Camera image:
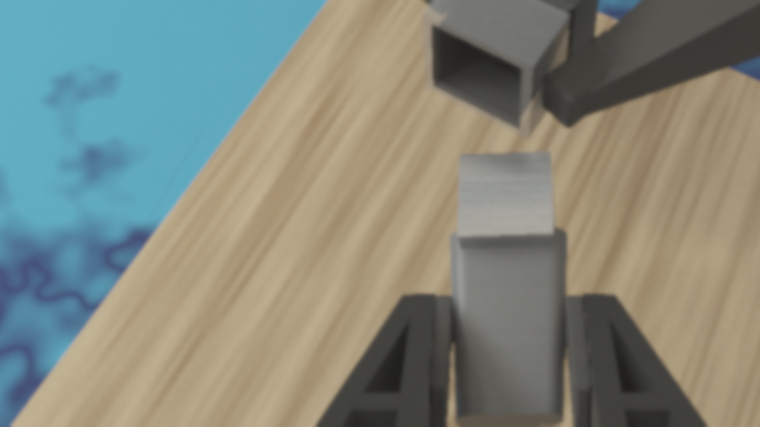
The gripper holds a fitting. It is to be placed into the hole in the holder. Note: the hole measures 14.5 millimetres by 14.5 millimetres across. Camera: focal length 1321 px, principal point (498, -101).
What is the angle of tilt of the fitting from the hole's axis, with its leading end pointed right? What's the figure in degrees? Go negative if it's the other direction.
-30
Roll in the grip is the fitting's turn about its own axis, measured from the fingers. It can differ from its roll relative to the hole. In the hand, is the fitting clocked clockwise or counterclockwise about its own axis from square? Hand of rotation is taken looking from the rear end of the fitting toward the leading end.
Counterclockwise
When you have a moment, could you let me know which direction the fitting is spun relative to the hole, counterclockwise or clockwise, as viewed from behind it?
Counterclockwise
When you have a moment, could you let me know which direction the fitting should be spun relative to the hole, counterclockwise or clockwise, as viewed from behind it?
Clockwise
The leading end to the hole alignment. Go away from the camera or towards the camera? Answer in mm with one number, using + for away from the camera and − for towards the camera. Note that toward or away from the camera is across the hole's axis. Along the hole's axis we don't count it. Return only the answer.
-6
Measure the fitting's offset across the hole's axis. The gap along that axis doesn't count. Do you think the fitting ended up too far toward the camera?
No
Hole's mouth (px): (476, 77)
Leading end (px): (508, 174)
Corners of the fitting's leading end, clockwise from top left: (461, 154), (548, 151), (552, 192), (469, 195)
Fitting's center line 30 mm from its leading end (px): (509, 368)
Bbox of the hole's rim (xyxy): [435, 29, 518, 125]
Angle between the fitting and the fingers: 34 degrees
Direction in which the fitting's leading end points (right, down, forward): [0.00, -0.76, 0.65]
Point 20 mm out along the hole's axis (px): (404, 175)
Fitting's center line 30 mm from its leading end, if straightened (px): (400, 334)
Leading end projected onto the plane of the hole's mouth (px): (530, 140)
